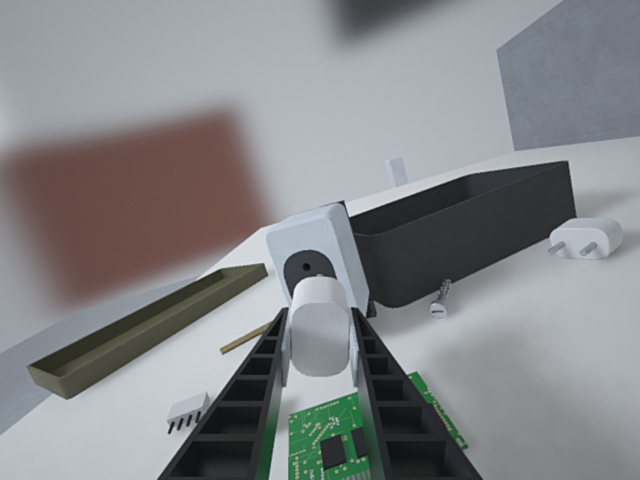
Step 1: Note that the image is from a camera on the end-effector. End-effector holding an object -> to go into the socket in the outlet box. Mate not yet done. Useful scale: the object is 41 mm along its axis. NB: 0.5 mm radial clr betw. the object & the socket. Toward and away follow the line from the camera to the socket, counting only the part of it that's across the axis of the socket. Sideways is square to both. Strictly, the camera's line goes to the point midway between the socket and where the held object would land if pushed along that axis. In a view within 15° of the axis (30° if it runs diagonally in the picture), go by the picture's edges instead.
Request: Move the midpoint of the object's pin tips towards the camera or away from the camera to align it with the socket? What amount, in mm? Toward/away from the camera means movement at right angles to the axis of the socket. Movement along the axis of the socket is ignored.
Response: Away, 8 mm
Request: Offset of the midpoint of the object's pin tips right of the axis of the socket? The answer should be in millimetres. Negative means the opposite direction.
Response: 8
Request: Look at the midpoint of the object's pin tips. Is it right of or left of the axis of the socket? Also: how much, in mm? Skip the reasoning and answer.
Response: Right, 8 mm
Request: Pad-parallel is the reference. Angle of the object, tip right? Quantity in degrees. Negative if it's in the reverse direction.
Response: 0
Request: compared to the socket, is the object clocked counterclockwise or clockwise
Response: clockwise
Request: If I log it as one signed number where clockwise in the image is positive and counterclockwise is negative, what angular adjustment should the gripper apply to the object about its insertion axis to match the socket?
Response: -18°
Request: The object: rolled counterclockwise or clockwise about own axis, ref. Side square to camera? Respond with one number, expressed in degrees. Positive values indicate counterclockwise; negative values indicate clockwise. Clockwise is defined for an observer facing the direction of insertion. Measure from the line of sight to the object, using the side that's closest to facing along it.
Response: 0
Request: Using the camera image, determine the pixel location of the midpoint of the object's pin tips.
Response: (320, 294)
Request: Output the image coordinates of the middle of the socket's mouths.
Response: (311, 281)
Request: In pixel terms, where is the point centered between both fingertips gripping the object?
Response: (319, 323)
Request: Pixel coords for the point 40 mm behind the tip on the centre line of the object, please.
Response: (320, 339)
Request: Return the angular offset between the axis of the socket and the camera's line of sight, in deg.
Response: 26 deg
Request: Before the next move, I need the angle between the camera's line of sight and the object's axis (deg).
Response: 26 deg
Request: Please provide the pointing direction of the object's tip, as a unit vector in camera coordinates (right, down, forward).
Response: [0.00, -0.28, 0.96]
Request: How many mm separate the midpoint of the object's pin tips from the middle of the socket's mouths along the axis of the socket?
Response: 26 mm
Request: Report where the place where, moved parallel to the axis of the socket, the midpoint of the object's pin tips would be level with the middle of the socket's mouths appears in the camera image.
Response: (328, 276)
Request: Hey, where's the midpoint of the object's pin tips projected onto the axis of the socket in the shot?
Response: (300, 299)
